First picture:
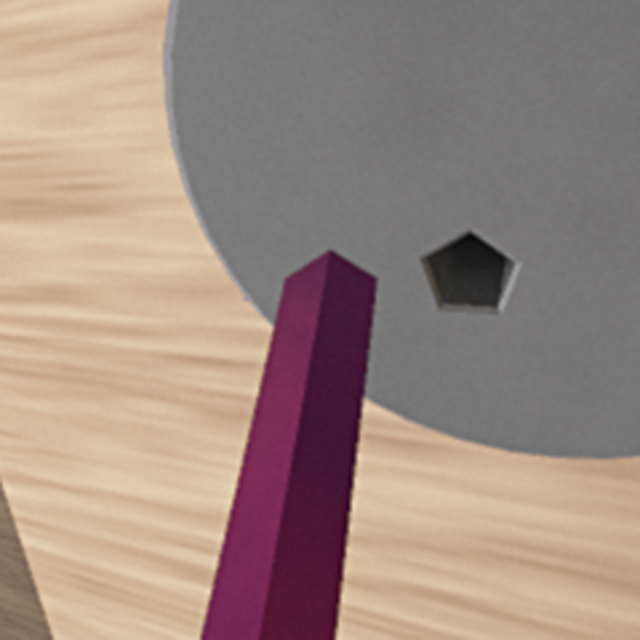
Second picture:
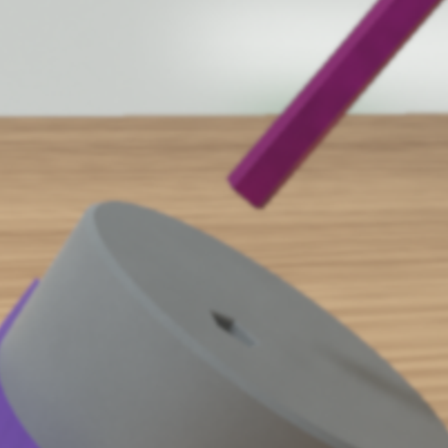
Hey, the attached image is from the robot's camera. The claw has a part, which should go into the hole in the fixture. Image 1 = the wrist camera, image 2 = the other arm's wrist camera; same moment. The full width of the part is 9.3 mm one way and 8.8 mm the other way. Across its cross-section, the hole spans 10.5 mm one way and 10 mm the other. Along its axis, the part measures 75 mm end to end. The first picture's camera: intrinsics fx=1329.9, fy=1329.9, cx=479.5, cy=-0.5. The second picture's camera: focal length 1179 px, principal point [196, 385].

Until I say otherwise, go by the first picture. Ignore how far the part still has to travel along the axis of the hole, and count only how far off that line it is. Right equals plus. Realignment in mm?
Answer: 14 mm
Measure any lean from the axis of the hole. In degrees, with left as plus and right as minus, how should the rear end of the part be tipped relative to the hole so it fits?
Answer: +6°
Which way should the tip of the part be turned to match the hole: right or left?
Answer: Right
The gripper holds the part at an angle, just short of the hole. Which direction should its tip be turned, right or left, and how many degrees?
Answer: Right, 6 degrees
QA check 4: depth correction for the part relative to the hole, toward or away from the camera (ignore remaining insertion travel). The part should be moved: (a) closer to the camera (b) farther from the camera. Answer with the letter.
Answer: b
